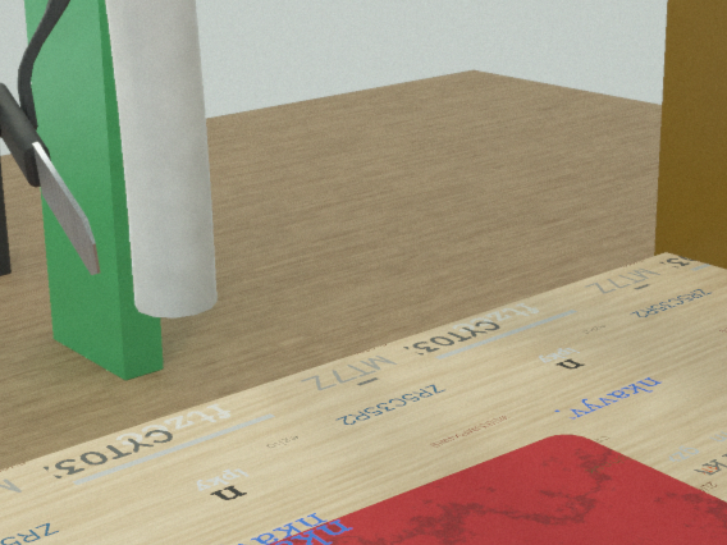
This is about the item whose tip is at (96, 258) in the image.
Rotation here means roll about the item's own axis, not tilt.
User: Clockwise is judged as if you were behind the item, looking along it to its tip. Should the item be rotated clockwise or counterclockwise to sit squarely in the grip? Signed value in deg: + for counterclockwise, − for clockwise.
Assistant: 7
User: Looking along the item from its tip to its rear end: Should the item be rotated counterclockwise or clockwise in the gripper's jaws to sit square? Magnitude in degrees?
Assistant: clockwise, 7 degrees
